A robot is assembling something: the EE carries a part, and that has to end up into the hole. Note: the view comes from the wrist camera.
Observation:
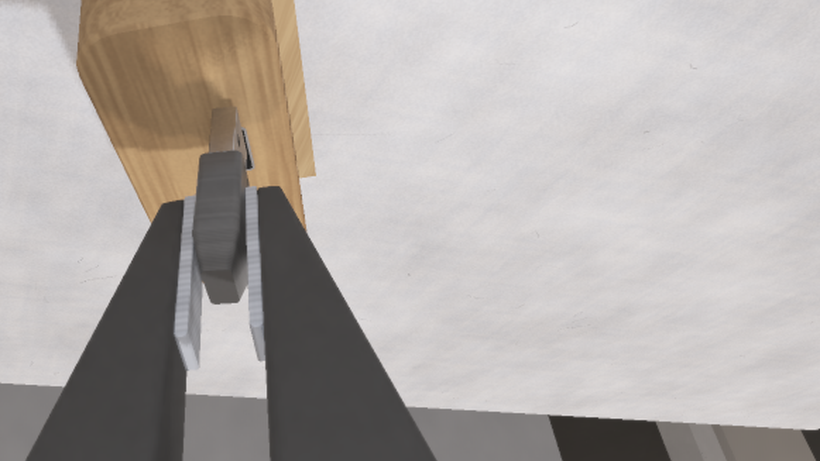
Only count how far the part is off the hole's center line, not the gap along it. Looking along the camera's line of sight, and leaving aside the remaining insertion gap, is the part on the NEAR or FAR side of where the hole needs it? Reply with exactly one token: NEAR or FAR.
NEAR
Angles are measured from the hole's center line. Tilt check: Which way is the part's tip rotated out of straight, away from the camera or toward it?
The tip is rotated 7° away from the camera.
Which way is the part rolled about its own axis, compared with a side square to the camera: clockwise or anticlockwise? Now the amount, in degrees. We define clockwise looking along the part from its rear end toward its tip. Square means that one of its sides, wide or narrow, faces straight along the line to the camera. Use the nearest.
13 degrees anticlockwise
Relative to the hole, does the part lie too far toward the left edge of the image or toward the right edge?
It lies too far toward the left edge.
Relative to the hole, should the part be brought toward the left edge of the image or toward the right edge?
It should be brought toward the right edge.
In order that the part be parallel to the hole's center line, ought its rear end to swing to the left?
No
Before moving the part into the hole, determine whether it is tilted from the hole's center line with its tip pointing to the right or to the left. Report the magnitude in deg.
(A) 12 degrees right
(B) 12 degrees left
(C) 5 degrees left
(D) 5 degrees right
D
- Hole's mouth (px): [235, 151]
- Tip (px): [230, 131]
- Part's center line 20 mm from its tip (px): [225, 213]
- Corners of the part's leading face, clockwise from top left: [211, 107], [236, 105], [247, 153], [223, 155]
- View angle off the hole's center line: 51 degrees
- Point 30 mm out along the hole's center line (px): [246, 285]
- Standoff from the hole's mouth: 2 mm
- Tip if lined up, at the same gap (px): [236, 160]
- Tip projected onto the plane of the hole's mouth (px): [229, 121]
